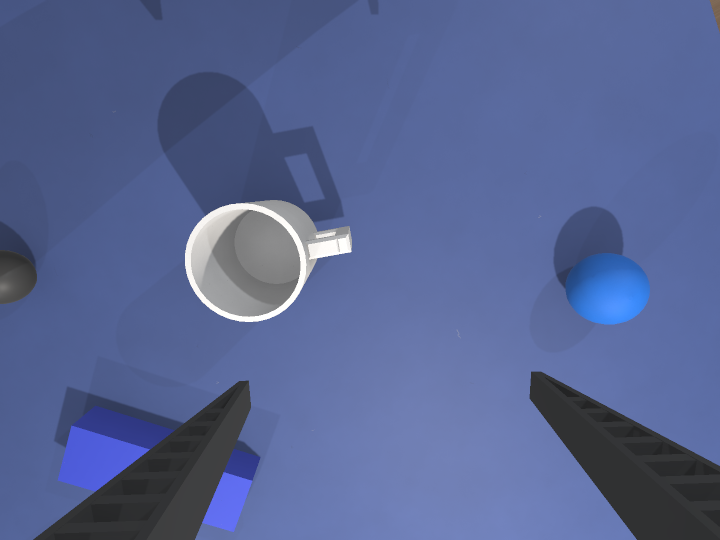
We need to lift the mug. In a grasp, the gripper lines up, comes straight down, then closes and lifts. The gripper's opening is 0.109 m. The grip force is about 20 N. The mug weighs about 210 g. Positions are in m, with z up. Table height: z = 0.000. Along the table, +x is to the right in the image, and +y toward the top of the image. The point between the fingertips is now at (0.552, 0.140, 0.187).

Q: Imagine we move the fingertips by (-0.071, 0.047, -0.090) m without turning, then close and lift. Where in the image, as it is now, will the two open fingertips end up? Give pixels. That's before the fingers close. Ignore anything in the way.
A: (164, 242) and (349, 237)

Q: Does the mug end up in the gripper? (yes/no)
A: no
